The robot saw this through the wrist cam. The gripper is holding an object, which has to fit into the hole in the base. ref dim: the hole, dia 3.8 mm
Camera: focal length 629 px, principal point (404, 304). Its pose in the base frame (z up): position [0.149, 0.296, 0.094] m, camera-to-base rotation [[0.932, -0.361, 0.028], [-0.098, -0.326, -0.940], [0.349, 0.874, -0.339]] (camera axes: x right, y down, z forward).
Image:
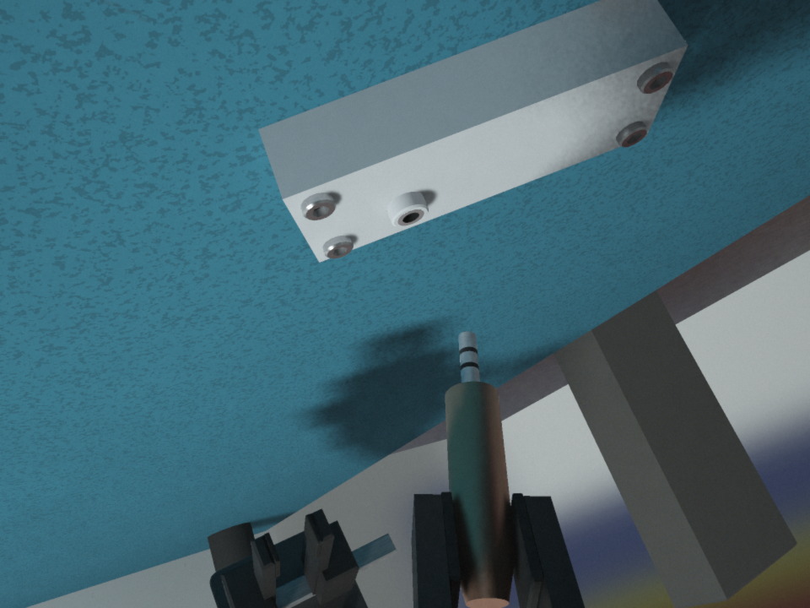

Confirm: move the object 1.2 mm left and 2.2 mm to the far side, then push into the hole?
No. That move goes the wrong way. Swing the object's back end 15° right and 23° to the far side, pivoting on its leading end. Shift the object 1.2 mm left and 2.2 mm to the near side. Then push it straight in.
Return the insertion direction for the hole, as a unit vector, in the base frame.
[0.00, 0.00, -1.00]
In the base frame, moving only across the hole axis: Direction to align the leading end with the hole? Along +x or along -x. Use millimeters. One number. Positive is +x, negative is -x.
-1.4
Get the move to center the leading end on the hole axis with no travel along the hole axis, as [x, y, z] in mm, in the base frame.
[-1.4, 2.1, 0.0]
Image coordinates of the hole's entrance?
(410, 217)
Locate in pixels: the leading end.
(467, 334)
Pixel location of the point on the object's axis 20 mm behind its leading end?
(473, 424)
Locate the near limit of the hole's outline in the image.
(409, 213)
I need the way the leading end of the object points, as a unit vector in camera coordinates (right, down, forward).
[0.00, -0.78, 0.63]
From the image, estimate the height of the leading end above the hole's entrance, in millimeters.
27.5
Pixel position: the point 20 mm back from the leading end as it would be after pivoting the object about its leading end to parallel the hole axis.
(507, 429)
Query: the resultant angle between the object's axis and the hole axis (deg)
27
